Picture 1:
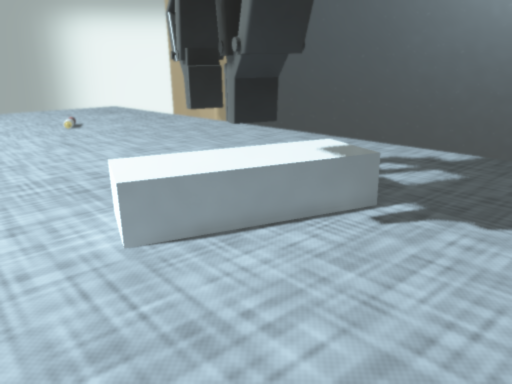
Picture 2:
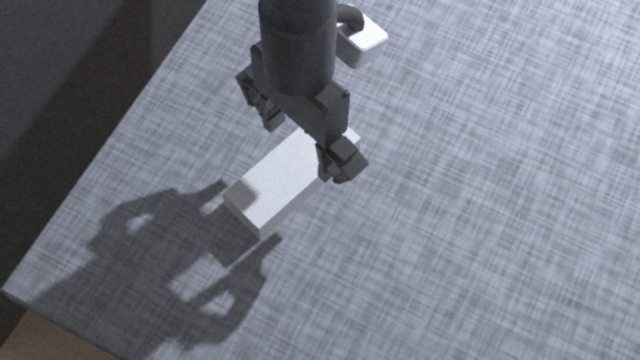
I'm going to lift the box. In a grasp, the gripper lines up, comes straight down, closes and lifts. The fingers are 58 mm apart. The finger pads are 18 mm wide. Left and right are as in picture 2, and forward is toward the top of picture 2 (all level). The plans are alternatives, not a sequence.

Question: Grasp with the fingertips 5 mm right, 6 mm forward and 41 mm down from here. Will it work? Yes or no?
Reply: Yes

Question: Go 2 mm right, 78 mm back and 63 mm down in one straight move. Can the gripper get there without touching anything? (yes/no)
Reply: no

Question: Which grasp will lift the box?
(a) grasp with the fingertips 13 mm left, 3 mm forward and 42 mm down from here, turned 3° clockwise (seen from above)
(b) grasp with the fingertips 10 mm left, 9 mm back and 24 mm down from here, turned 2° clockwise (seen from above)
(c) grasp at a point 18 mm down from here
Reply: (b)

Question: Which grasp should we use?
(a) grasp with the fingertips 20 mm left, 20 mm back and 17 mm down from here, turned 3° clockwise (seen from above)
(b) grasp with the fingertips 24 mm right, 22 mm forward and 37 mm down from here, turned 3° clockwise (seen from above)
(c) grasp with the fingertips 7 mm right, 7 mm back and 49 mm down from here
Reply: (b)

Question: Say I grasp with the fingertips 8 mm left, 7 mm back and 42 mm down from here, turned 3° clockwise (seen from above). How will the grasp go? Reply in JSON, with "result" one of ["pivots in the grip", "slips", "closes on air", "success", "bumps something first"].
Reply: {"result": "success"}

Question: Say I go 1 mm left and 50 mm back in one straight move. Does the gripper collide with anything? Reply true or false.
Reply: false

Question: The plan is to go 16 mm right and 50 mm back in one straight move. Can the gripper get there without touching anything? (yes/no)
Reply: yes

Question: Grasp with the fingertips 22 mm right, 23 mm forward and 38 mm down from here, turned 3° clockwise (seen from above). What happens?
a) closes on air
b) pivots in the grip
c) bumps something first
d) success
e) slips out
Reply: d
